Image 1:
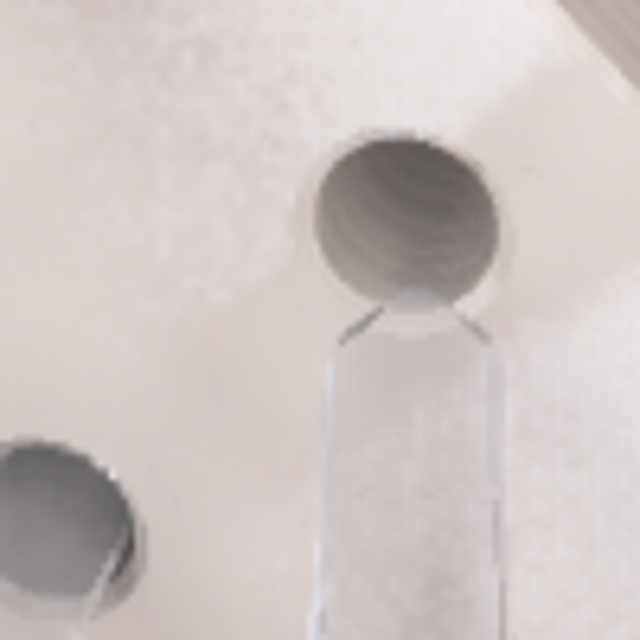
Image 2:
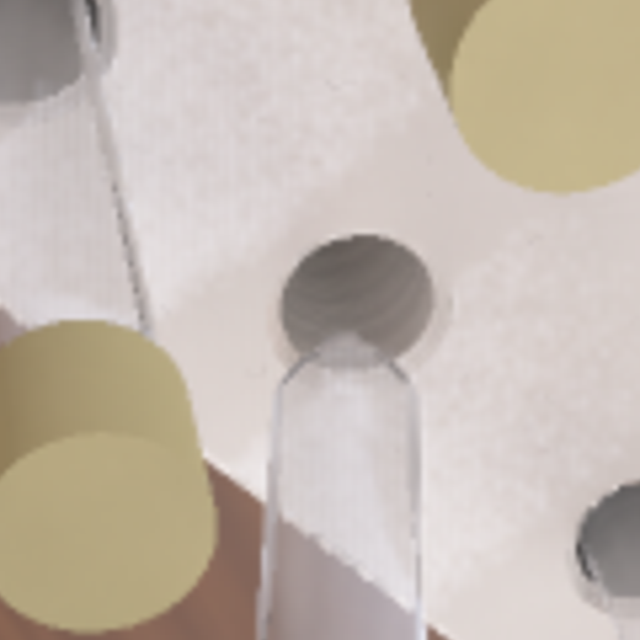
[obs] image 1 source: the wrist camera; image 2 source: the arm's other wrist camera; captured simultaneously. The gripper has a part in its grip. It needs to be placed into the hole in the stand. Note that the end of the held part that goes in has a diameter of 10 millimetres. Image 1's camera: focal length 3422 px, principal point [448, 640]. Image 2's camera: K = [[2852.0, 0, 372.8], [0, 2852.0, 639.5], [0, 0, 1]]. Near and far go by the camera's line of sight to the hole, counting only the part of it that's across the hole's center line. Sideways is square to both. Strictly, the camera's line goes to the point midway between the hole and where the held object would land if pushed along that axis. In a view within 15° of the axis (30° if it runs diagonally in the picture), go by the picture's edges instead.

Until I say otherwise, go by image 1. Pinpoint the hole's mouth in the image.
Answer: [402, 233]
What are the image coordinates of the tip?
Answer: [416, 303]
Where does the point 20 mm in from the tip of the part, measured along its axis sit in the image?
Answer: [412, 485]
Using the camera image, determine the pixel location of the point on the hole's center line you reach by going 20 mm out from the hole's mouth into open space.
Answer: [335, 386]
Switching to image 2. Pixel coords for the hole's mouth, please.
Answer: [359, 312]
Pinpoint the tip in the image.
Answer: [346, 348]
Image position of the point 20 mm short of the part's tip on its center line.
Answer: [344, 499]
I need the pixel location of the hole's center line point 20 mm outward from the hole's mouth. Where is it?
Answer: [409, 464]
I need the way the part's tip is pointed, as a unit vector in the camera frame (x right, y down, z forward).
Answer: [0.00, -0.57, 0.82]
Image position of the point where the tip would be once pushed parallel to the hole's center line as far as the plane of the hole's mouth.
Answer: [331, 299]
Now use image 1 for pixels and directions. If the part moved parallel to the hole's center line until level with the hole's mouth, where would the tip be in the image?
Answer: [436, 254]
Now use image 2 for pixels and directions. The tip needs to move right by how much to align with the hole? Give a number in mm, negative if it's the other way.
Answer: 2
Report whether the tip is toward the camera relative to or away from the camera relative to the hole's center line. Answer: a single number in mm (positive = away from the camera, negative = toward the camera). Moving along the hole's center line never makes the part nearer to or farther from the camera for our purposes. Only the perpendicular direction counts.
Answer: -2
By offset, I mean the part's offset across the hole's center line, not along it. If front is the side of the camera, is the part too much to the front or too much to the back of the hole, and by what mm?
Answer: Too much to the front, 2 mm.
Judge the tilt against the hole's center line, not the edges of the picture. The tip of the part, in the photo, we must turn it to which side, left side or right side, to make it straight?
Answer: left
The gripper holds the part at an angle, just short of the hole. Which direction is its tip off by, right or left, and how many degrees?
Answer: Right, 9 degrees
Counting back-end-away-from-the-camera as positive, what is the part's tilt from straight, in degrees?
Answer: -5 degrees
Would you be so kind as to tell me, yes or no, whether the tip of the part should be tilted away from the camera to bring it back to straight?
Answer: No
